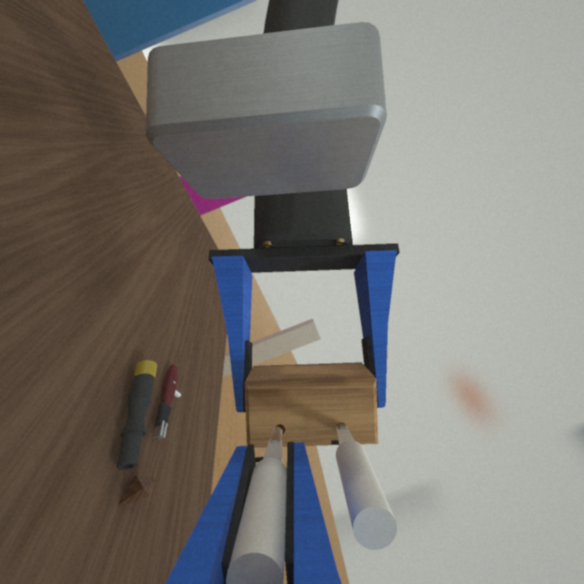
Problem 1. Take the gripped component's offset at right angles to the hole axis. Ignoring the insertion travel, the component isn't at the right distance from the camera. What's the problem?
It's too close to the camera.

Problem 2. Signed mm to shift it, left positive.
-1.0 mm

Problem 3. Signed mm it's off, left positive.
1.0 mm

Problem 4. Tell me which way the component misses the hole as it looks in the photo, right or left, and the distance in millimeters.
Left, 1.0 millimeters
